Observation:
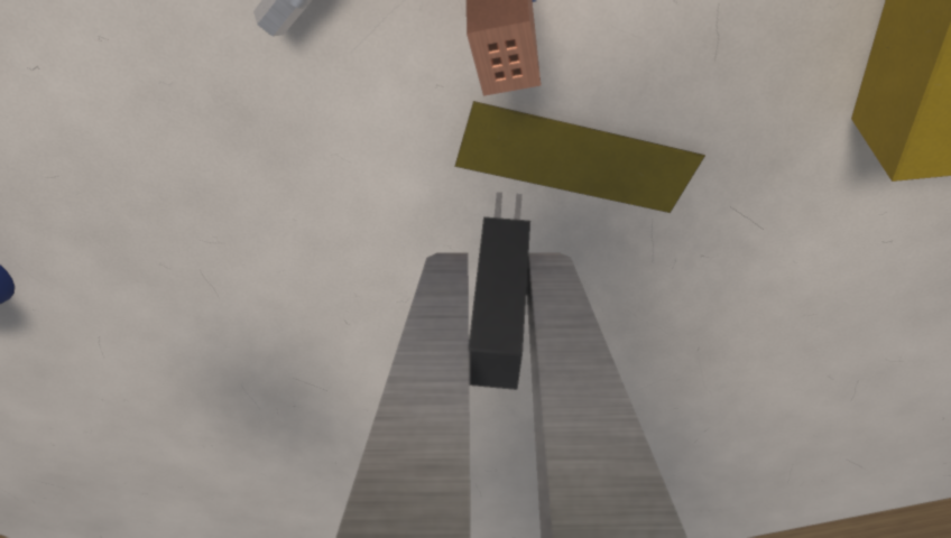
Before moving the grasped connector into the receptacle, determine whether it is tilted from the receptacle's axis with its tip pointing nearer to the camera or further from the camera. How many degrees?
3° further
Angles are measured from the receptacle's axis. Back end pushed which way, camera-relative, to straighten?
Away from the camera.
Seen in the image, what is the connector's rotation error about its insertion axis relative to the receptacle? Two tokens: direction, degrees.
clockwise 13
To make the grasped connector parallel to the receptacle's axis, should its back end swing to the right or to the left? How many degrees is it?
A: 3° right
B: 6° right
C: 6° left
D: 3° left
B
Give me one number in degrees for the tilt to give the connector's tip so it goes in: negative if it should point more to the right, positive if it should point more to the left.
+6°
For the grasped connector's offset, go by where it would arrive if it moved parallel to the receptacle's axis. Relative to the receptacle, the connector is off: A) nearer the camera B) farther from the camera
B
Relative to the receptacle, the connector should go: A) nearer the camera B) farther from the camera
A
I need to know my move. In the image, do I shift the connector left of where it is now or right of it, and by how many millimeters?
Right of it, 1 mm
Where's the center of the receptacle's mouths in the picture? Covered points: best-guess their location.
(505, 60)
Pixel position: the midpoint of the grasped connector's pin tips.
(508, 208)
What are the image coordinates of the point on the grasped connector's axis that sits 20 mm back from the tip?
(500, 298)
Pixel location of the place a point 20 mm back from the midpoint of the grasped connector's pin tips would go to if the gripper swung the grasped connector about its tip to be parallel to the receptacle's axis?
(513, 301)
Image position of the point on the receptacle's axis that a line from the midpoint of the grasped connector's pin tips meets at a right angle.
(512, 179)
